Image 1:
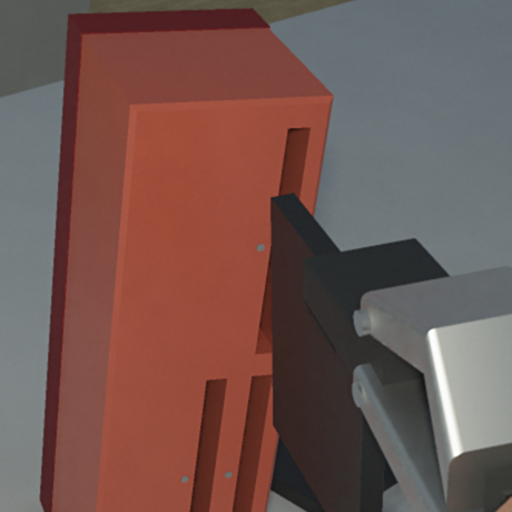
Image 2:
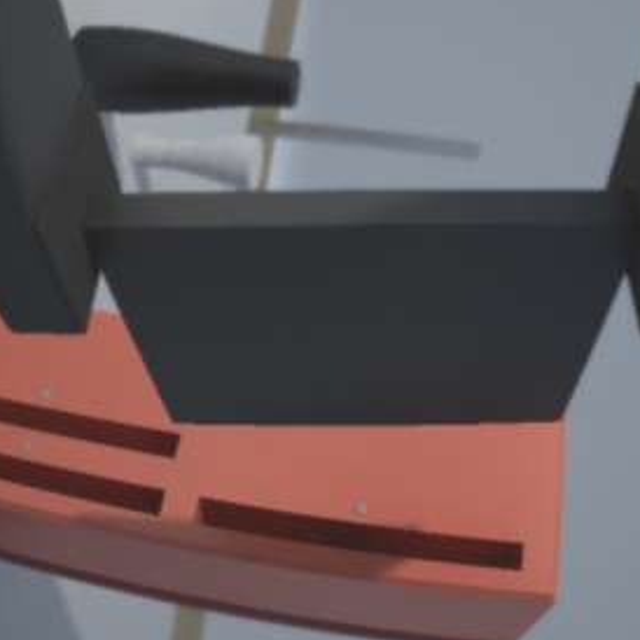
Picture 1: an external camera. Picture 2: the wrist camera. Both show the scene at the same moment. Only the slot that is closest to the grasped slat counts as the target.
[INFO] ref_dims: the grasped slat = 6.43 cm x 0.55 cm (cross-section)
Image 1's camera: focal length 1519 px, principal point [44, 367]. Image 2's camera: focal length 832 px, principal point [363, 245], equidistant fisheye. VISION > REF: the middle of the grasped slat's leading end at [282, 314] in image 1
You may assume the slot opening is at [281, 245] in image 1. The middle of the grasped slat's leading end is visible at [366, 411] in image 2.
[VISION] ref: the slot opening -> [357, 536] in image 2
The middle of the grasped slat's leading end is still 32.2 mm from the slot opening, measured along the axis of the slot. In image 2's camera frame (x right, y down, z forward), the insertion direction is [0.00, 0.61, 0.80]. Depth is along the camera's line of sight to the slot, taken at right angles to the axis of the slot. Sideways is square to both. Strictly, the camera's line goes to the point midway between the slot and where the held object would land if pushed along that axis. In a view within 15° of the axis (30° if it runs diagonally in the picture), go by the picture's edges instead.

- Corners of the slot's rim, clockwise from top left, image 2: [199, 496], [524, 542], [522, 571], [192, 523]
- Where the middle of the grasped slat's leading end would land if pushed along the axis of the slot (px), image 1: [237, 249]
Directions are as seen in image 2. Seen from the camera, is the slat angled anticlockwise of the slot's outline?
Yes
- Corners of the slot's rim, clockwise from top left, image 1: [287, 128], [310, 127], [275, 352], [255, 354]
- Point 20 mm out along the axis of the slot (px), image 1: [310, 284]
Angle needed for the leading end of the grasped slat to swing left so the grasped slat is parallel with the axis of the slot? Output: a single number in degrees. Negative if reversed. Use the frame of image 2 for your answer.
+0.9
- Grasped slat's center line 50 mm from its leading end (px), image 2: [363, 221]
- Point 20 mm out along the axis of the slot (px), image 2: [357, 502]
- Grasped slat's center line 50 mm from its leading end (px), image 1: [368, 439]
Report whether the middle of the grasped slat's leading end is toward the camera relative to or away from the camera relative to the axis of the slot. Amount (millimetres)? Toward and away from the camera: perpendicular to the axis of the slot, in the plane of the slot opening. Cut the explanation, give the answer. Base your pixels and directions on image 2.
Away, 11.6 mm
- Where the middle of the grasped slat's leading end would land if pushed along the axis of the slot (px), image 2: [365, 481]
